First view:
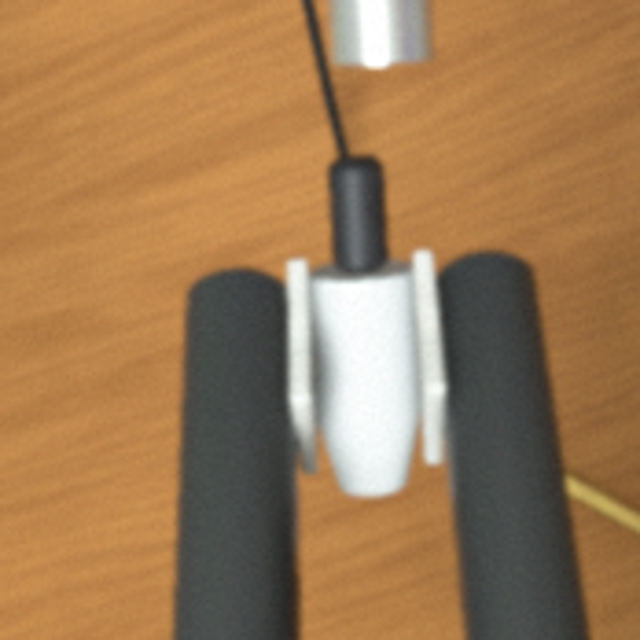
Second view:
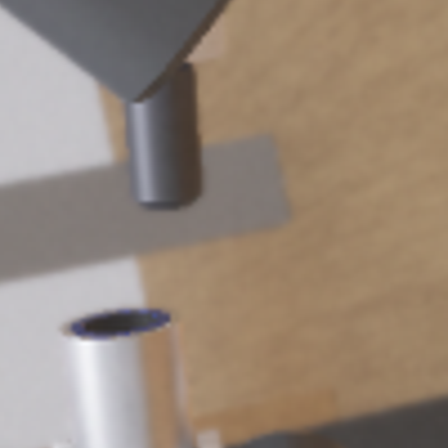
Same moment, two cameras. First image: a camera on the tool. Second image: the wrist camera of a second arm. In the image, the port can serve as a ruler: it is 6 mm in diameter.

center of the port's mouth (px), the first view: (383, 61)
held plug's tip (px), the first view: (355, 157)
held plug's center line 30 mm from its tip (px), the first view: (372, 460)
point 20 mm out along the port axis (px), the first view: (395, 275)
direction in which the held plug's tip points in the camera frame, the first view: [-0.04, -0.99, -0.11]
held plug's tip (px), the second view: (168, 205)
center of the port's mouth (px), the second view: (120, 322)
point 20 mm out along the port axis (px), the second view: (89, 63)
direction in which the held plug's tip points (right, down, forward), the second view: [0.07, 0.97, 0.23]
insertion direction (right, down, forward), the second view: [0.10, 0.97, 0.23]
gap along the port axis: 9.2 mm
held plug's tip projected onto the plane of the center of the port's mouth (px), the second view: (181, 325)
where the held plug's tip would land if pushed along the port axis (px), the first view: (349, 60)
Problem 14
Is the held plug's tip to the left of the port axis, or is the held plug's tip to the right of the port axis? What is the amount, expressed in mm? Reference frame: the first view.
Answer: left, 3.2 mm
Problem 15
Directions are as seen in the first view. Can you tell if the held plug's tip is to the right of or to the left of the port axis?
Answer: left
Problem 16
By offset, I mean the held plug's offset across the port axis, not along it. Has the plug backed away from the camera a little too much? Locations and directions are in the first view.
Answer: Yes
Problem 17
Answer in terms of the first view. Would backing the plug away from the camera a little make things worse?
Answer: Yes
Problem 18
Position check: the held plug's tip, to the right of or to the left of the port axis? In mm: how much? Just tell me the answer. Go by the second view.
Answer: right, 4.6 mm
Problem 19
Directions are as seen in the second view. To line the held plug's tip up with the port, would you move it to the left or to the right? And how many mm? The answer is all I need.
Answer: left, 4.6 mm
